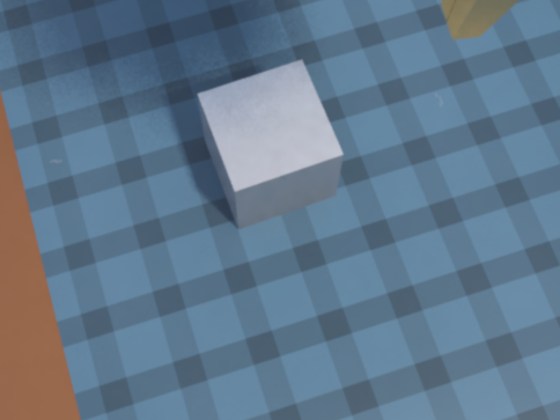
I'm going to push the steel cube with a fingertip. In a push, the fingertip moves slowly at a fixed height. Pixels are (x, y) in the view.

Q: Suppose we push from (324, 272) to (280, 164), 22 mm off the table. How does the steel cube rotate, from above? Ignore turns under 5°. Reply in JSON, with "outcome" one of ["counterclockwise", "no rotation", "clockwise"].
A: {"outcome": "no rotation"}
